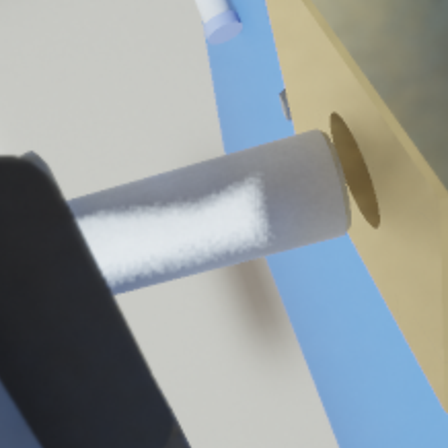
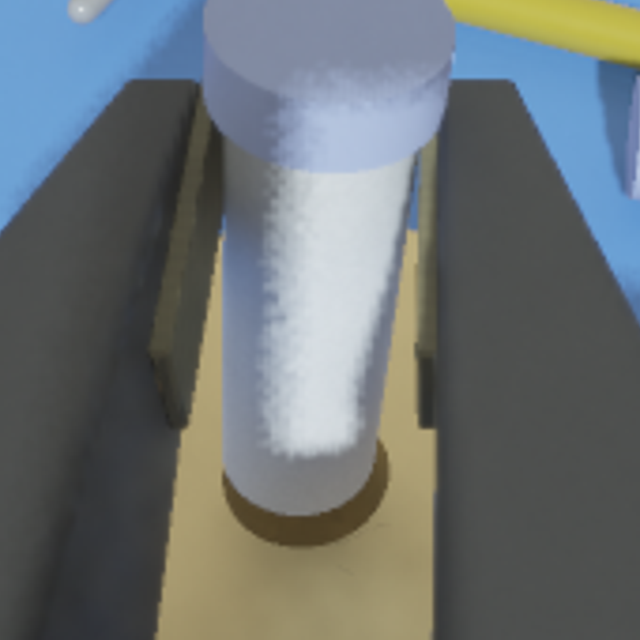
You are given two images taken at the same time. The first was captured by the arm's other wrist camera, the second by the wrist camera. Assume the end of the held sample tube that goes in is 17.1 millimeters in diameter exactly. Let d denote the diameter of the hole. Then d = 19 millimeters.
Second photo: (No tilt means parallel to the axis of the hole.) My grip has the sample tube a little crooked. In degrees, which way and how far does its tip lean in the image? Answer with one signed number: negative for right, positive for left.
5.9°
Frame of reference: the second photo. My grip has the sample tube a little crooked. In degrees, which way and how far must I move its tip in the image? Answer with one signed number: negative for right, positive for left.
-5.9°
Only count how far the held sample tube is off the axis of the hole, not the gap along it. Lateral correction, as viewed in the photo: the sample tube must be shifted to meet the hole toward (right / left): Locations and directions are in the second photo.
Right
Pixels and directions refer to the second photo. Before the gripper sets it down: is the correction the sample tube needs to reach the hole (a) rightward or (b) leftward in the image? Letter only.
a
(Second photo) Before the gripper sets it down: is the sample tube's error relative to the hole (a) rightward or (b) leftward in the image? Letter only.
b
